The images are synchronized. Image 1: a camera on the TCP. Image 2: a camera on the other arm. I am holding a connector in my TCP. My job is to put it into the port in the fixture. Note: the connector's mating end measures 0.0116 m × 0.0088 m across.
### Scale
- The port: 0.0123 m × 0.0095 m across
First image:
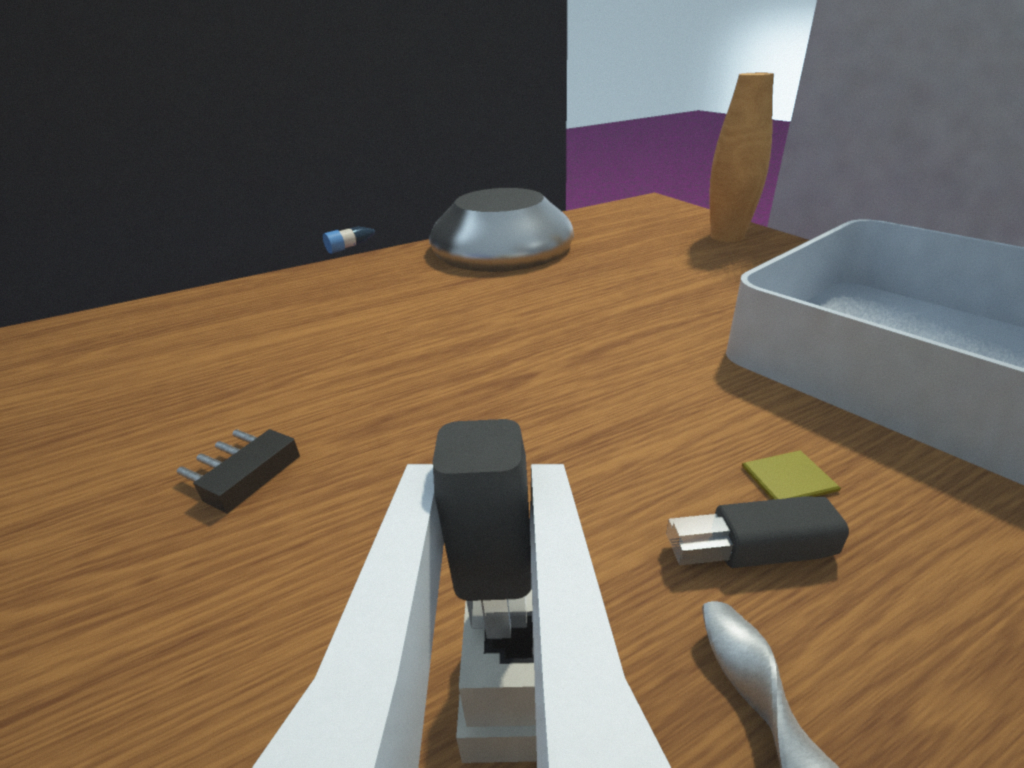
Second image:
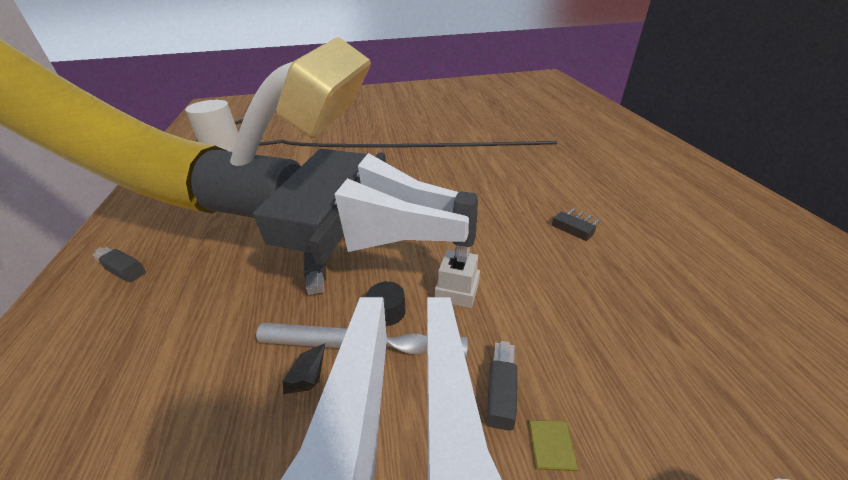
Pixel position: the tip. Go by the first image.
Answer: [499, 614]
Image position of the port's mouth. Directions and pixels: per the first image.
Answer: [518, 631]
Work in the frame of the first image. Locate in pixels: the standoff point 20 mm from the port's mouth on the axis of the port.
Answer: [513, 571]
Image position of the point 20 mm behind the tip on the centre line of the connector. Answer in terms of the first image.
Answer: [491, 553]
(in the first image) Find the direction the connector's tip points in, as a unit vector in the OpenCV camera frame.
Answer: [0.06, 0.82, 0.56]
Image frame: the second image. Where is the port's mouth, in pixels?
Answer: [458, 262]
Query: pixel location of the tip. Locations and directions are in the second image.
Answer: [463, 256]
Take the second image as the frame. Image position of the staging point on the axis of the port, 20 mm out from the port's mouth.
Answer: [459, 240]
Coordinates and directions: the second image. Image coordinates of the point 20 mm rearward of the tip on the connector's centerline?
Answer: [464, 233]
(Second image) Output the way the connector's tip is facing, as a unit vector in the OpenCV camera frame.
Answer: [0.03, 0.79, 0.61]
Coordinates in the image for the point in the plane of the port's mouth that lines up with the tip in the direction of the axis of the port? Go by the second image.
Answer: [463, 259]
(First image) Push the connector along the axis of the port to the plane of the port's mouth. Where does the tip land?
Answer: [500, 621]
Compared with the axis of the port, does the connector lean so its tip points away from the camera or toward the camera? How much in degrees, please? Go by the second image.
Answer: Toward, 1 deg
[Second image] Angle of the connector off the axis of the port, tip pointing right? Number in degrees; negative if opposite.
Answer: 1
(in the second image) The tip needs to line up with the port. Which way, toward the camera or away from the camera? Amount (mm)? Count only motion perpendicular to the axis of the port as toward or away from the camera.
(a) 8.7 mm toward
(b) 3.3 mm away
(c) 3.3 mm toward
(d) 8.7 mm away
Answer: c
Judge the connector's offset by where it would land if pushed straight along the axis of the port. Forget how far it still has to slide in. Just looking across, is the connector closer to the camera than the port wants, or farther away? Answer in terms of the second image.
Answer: farther away
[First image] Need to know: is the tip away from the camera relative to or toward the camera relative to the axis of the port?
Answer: Away
